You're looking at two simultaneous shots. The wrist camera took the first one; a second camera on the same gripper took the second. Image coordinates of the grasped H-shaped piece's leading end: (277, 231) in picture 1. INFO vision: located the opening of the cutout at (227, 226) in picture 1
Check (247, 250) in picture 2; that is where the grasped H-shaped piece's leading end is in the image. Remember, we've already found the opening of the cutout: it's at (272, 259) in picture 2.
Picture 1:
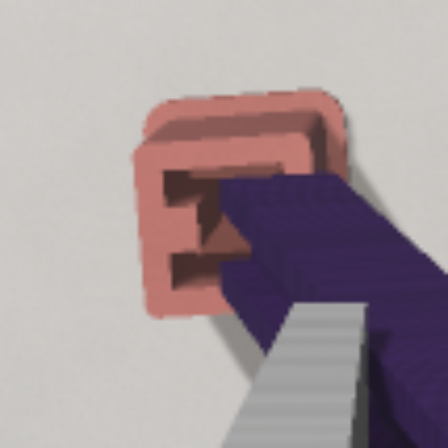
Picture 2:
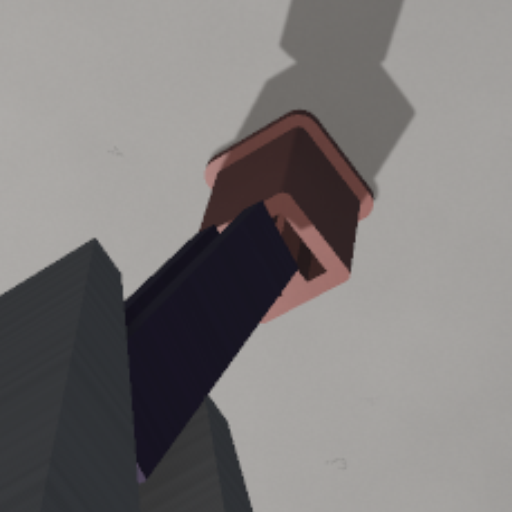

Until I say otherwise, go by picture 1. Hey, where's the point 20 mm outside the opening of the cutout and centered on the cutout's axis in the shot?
(203, 261)
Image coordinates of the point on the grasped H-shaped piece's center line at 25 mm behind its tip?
(338, 299)
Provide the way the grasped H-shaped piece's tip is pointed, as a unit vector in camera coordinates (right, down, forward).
[-0.29, -0.15, 0.94]
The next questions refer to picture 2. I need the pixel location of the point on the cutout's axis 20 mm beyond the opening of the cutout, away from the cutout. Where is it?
(254, 336)
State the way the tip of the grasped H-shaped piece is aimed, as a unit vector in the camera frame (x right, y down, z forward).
[0.30, -0.16, 0.94]
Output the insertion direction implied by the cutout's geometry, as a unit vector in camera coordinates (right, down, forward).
[0.21, -0.45, 0.87]
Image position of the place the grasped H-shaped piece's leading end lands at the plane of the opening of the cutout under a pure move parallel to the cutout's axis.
(252, 233)
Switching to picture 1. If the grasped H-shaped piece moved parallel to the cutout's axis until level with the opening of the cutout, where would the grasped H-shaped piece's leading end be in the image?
(281, 223)
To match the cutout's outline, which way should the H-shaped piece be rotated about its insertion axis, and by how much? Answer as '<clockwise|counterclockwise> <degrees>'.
counterclockwise 4
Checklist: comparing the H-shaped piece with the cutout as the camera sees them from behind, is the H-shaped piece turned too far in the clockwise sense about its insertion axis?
Yes
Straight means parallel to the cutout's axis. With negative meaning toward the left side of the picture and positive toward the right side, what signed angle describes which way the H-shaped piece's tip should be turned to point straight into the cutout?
+17°
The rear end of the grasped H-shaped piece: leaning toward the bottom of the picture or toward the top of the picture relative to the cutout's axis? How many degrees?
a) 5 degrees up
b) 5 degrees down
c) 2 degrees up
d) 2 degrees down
b
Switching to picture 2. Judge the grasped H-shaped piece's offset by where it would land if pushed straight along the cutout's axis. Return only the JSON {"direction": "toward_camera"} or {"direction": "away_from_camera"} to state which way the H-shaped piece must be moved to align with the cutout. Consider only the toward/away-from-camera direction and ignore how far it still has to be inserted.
{"direction": "away_from_camera"}
